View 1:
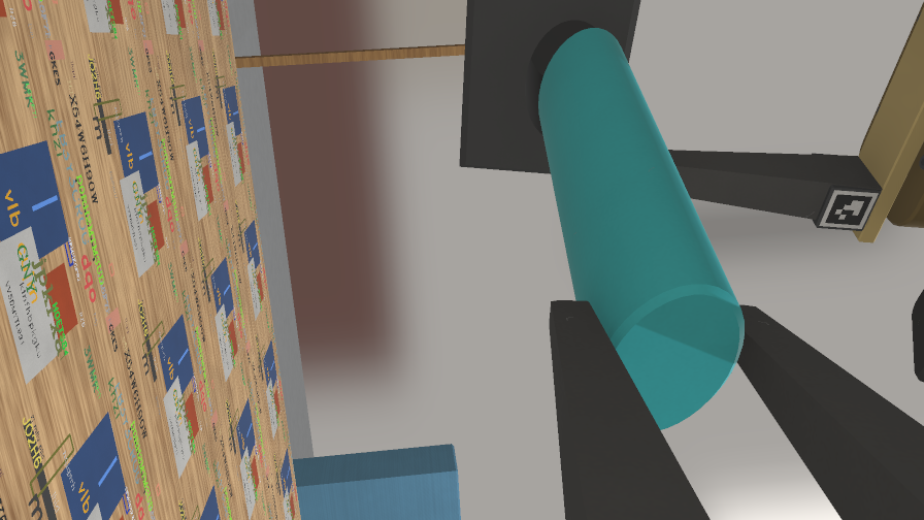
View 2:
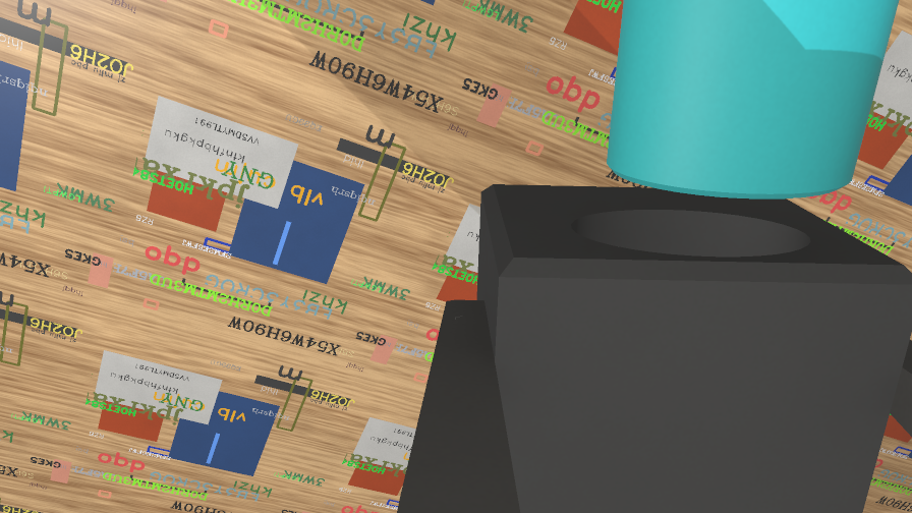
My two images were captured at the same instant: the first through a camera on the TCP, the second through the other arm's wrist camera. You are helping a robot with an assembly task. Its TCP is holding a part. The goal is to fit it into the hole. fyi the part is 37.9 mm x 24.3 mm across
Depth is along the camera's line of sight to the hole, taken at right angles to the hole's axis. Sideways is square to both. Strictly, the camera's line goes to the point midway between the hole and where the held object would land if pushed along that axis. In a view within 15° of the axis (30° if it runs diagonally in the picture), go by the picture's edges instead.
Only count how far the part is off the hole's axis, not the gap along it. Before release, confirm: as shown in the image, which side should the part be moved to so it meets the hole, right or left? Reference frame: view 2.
Left
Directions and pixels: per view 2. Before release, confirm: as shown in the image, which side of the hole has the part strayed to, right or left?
Right
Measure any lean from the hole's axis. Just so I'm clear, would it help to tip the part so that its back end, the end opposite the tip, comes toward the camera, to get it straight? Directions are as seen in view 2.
No
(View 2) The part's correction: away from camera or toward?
Away from the camera.
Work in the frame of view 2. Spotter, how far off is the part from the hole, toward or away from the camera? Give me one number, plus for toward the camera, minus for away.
+1 mm
